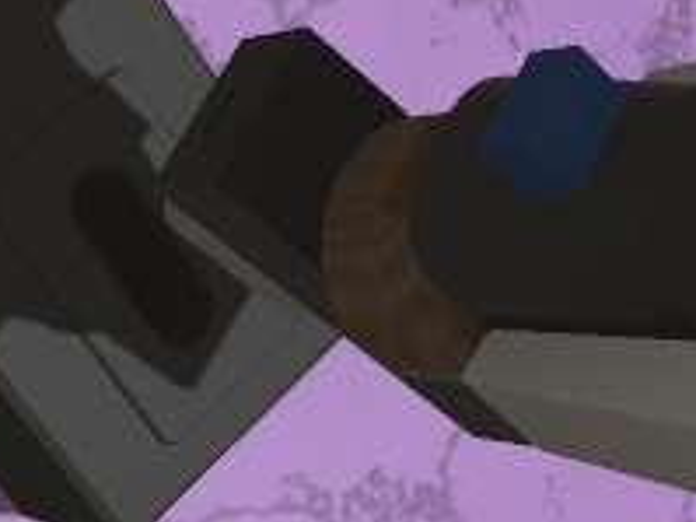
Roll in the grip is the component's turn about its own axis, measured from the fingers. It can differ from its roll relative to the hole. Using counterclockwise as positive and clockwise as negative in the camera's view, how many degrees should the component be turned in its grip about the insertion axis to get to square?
-3.8°
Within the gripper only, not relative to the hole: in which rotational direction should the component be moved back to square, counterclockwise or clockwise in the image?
Clockwise
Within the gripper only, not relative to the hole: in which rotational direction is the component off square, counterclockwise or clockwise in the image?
Counterclockwise
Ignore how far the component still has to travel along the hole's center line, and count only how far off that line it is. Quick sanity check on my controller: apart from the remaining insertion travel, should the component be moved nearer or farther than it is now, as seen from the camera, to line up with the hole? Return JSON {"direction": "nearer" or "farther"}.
{"direction": "nearer"}
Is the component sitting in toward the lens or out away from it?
out
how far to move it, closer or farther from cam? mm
closer, 1.1 mm
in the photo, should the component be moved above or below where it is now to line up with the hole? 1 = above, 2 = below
2
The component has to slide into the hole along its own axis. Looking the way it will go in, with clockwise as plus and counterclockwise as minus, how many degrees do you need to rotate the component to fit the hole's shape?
+17.1°
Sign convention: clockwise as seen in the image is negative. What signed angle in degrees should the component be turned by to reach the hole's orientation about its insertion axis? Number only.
-17.1
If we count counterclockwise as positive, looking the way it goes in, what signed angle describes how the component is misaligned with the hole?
17.1°
